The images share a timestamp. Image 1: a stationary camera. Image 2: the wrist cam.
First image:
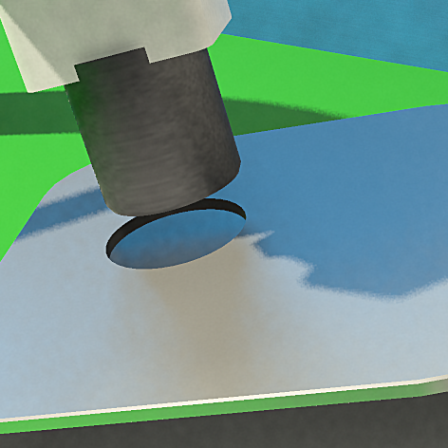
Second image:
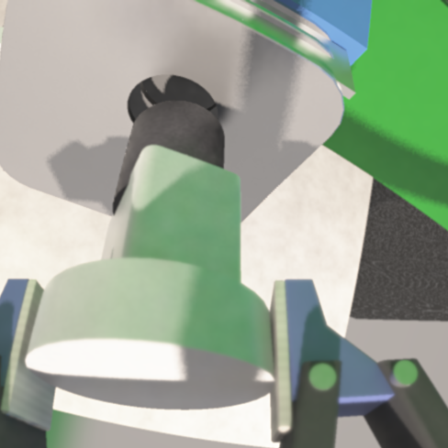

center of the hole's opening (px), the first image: (175, 232)
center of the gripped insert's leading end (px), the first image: (174, 186)
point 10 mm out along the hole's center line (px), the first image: (162, 186)
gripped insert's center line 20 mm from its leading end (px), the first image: (143, 90)
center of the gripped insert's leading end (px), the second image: (178, 136)
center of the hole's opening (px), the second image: (171, 112)
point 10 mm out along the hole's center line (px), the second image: (164, 133)
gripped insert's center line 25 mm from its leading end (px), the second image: (169, 198)
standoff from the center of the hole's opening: 7.8 mm
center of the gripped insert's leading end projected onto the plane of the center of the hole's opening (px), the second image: (182, 119)
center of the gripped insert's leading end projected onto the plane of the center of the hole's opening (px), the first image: (184, 221)

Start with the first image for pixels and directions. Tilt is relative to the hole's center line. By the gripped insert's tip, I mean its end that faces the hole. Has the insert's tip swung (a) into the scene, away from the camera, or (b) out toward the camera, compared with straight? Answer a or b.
b

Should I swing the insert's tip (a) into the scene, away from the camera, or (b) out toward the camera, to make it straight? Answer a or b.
a

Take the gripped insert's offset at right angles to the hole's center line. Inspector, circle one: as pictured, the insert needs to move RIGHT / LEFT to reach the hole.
Left

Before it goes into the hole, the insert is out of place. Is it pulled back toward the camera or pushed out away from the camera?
Pushed out

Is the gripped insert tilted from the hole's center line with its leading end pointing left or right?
right

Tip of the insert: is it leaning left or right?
Right.

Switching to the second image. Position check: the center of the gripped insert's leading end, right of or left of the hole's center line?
right

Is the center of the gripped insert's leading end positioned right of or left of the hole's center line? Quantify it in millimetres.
3.9 mm right
